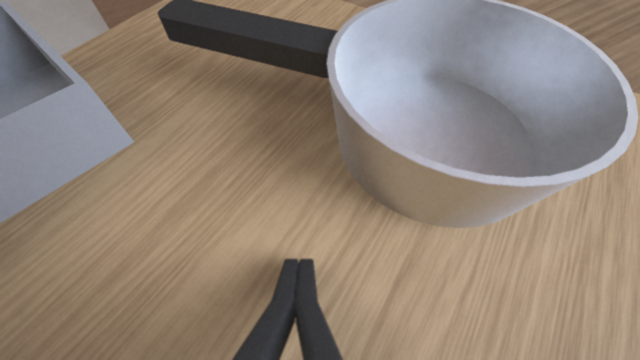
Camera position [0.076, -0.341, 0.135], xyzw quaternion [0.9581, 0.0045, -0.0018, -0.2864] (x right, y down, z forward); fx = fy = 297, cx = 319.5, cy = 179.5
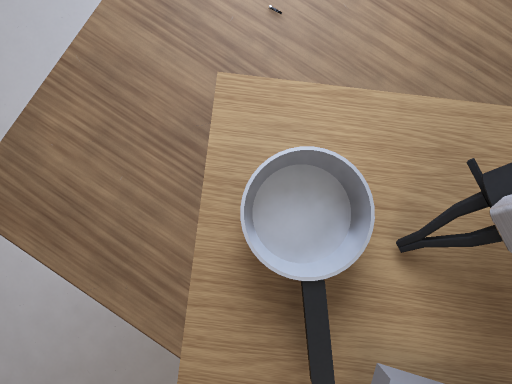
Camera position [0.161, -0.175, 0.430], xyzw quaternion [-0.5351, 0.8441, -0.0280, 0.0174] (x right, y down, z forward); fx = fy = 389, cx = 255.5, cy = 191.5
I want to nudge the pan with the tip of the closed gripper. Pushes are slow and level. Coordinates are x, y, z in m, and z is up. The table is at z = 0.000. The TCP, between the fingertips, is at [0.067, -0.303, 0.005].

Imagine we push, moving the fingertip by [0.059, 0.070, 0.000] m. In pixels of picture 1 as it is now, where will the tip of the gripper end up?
[409, 147]

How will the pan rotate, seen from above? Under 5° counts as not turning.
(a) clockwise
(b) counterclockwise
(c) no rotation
c
